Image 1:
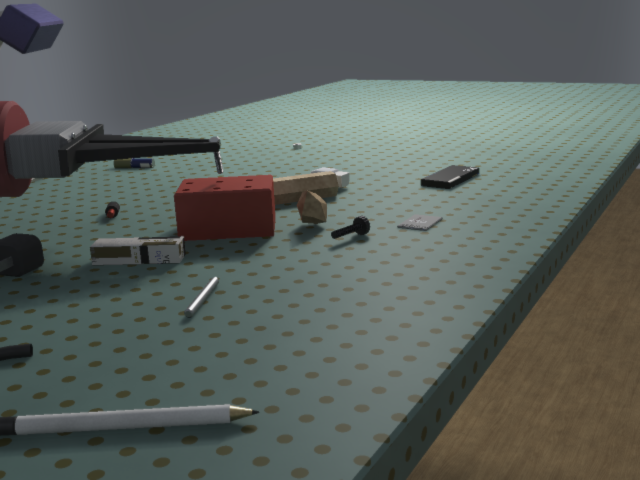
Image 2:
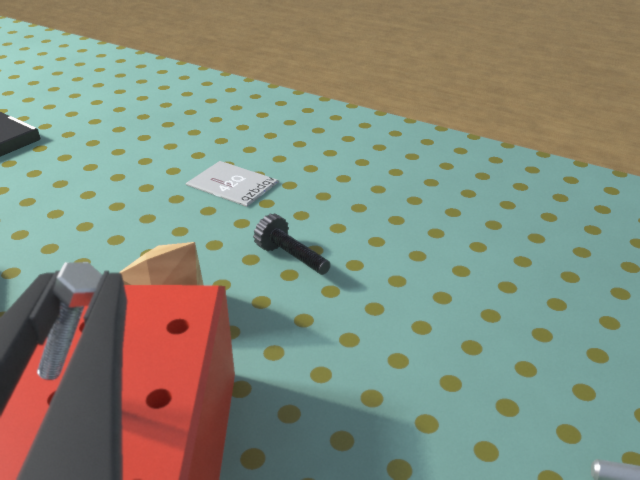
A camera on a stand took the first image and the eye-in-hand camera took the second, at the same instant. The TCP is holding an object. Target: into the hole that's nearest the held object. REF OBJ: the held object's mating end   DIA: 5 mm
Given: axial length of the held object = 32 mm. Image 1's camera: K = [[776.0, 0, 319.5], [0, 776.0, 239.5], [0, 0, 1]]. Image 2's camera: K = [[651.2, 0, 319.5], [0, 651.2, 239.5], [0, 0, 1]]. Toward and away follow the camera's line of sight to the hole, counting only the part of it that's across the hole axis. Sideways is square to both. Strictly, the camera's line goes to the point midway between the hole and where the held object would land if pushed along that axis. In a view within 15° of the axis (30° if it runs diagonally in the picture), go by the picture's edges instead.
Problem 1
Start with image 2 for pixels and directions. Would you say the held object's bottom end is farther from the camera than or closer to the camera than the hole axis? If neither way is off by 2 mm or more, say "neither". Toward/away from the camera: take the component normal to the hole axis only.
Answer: neither

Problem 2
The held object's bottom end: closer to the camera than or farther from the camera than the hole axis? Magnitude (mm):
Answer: Farther, 2 mm

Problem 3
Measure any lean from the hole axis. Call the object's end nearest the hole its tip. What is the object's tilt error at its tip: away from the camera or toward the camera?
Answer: The tip is off by 16° away from the camera.

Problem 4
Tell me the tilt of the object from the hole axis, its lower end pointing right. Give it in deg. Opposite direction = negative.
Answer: -21

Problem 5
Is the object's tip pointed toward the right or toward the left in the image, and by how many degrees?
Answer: Toward the left, 21°
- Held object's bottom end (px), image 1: [220, 172]
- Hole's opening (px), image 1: [219, 181]
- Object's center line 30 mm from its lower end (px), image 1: [214, 140]
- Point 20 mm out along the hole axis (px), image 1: [217, 156]
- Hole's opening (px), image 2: [60, 398]
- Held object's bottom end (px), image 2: [49, 371]
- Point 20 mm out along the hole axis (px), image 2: [38, 333]
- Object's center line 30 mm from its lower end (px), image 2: [79, 280]
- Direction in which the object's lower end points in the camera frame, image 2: [-0.43, 0.71, 0.56]
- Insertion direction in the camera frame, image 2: [0.00, 0.81, 0.59]
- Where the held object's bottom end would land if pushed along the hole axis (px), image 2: [57, 394]
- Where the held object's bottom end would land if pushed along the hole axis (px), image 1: [221, 181]

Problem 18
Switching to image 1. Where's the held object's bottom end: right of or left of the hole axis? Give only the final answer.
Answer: Right

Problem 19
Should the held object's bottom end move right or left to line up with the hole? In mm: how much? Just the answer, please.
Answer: Left, 1 mm
